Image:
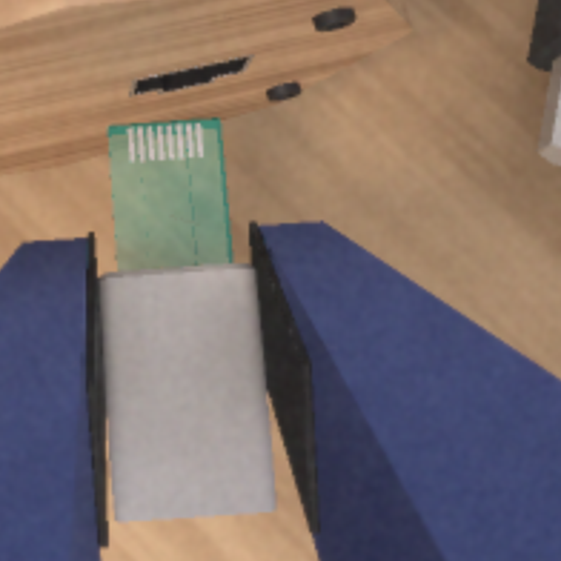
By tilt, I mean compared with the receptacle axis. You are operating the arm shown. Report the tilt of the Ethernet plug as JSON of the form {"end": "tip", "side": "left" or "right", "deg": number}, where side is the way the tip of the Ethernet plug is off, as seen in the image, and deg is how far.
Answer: {"end": "tip", "side": "right", "deg": 9}
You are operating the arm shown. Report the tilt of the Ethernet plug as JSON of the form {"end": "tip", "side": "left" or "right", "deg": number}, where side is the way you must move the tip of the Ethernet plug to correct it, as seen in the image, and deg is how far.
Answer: {"end": "tip", "side": "left", "deg": 9}
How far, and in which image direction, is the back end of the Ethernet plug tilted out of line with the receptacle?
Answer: 9° to the left
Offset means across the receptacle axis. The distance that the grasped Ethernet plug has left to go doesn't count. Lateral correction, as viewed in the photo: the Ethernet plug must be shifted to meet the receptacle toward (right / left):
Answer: Right
